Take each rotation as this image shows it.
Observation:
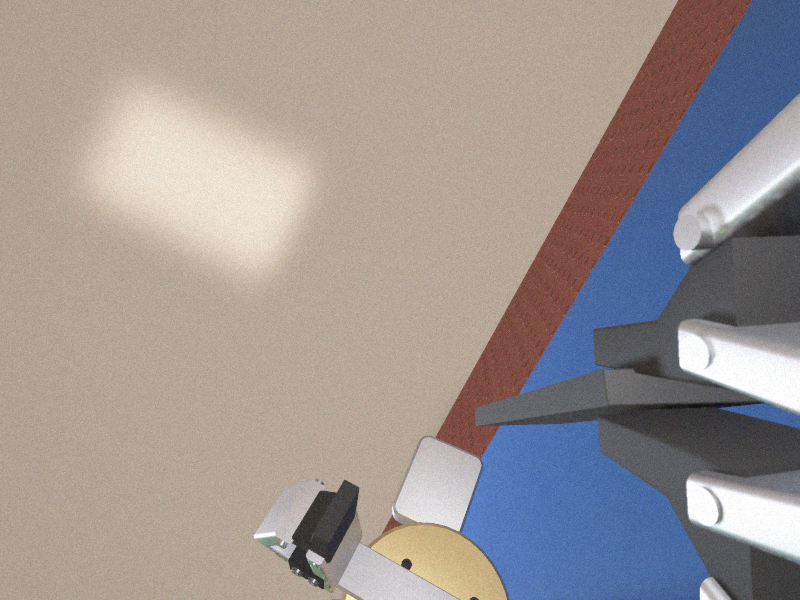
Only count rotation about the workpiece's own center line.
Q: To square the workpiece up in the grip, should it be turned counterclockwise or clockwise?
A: counterclockwise
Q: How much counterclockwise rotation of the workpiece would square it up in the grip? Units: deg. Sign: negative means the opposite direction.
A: 3
